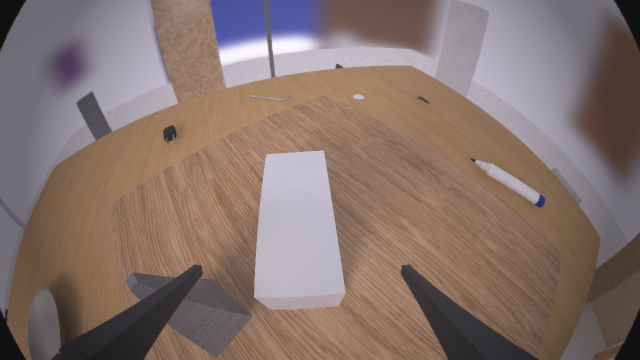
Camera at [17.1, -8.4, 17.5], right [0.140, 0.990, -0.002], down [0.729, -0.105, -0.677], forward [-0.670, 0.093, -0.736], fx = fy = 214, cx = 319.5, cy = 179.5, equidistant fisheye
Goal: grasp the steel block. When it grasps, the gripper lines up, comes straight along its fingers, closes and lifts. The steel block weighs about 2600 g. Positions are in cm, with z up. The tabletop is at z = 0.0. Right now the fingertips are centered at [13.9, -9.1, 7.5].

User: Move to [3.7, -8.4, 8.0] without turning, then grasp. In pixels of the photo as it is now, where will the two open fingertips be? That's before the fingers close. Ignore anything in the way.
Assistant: [232, 139] and [361, 135]

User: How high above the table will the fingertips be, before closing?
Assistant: 8.0 cm

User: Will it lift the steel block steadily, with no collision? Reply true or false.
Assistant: false
